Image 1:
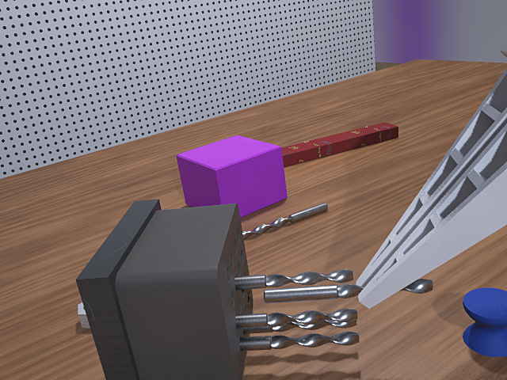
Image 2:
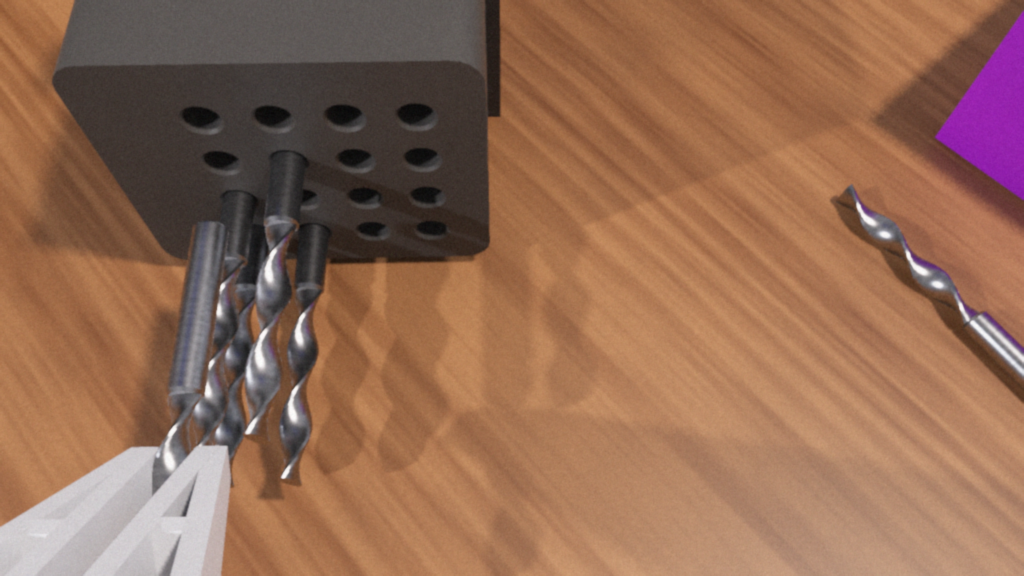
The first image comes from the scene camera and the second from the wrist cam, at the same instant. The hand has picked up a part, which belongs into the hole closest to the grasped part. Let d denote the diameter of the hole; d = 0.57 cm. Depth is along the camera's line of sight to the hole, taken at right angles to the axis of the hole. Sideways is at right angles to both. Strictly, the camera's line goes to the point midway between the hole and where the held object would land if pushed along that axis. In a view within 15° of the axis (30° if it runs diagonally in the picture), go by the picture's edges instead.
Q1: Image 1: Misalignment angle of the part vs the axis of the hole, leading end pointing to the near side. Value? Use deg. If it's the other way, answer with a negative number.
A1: 0
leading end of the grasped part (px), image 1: [264, 296]
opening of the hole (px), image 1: [232, 298]
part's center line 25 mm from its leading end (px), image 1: [329, 292]
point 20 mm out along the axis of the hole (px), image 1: [283, 295]
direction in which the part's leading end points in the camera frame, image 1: [-0.99, 0.09, 0.13]
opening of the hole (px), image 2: [221, 163]
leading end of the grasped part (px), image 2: [211, 227]
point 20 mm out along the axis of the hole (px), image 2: [204, 269]
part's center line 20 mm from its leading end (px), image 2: [193, 342]
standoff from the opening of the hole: 12.5 mm
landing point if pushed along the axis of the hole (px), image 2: [221, 163]
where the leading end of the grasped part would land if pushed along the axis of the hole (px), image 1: [232, 298]
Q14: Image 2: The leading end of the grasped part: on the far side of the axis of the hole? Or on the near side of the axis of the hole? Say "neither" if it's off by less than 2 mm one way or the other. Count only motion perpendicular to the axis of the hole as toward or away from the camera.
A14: neither
